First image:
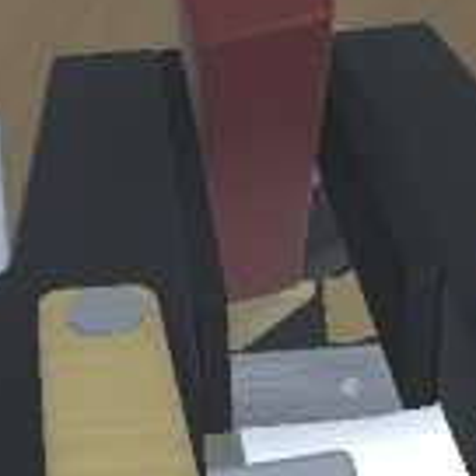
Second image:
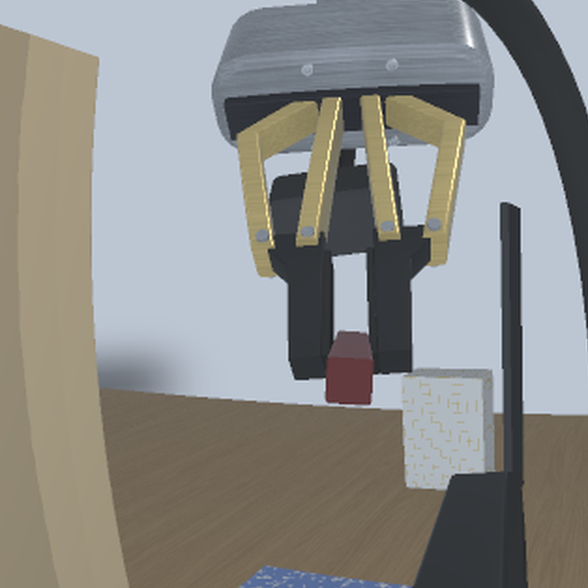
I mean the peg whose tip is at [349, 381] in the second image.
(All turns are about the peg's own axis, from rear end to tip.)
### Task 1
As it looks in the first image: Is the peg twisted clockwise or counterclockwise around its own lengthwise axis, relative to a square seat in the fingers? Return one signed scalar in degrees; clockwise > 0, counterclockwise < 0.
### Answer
-8
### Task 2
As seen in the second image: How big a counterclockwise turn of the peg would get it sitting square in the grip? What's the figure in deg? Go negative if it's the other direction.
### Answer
8
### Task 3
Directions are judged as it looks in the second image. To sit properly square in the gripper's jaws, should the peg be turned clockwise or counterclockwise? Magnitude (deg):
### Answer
Counterclockwise, 8°
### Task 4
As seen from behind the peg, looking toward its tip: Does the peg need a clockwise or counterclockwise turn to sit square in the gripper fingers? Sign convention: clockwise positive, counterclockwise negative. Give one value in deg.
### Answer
8
